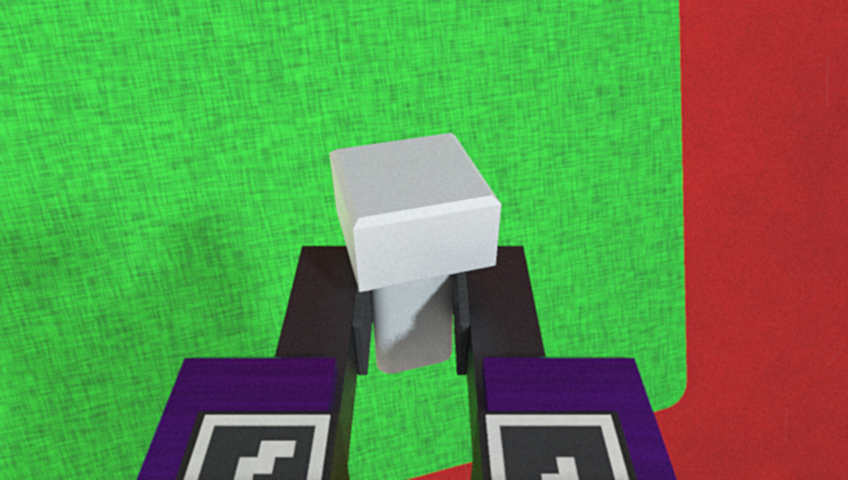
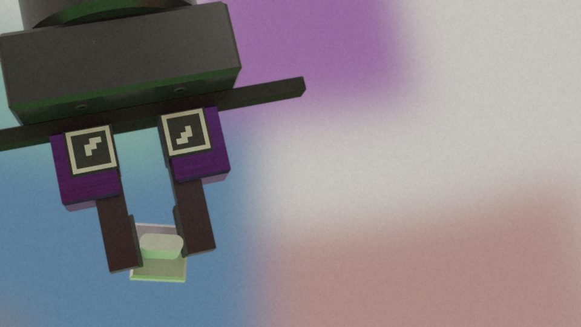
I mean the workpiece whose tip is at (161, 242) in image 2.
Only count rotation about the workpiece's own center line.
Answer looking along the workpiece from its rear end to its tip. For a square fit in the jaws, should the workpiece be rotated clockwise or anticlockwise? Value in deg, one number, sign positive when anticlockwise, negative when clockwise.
-16

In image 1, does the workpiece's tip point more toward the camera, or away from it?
Away

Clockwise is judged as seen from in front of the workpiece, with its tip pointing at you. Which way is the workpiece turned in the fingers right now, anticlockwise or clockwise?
Clockwise
